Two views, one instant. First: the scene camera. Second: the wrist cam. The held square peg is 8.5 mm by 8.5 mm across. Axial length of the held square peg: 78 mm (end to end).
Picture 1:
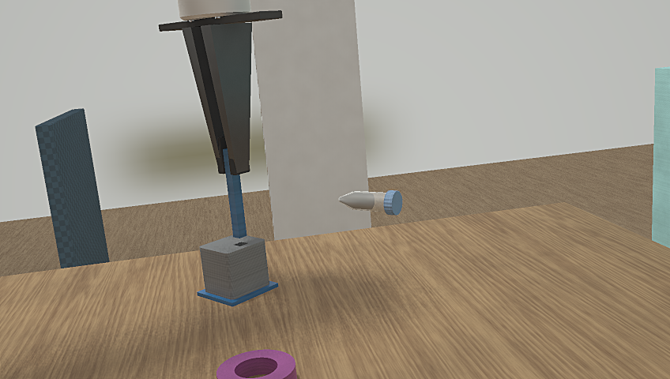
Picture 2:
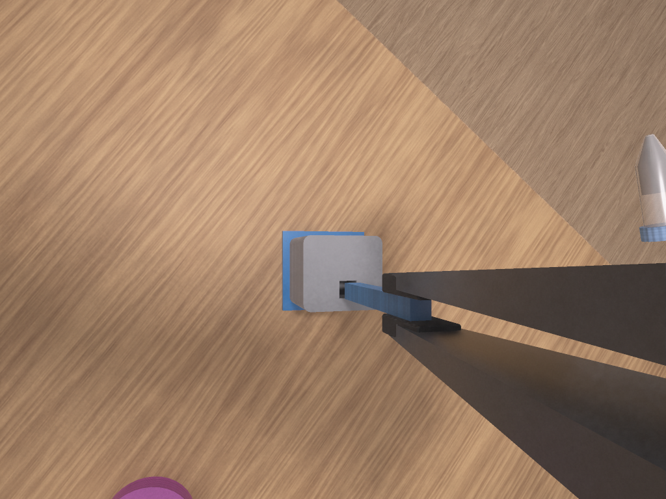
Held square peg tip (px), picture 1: [240, 236]
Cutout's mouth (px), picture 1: [240, 243]
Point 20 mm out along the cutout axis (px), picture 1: [238, 222]
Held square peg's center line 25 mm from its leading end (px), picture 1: [236, 208]
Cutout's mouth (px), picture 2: [348, 289]
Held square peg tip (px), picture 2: [352, 290]
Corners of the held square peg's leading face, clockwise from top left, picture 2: [344, 282], [359, 282], [359, 298], [344, 298]
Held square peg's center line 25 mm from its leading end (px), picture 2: [368, 295]
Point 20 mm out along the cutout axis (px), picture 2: [360, 292]
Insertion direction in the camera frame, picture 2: [-0.27, 0.00, 0.96]
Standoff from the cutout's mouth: 7 mm
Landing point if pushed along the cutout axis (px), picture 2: [348, 289]
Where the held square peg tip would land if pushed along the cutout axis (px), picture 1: [240, 243]
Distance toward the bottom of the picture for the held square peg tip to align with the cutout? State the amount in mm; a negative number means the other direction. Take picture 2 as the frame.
0
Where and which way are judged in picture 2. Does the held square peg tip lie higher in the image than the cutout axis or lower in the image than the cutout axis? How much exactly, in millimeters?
0 mm
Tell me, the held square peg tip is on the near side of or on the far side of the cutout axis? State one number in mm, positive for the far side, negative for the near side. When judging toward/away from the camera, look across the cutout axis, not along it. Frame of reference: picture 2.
0
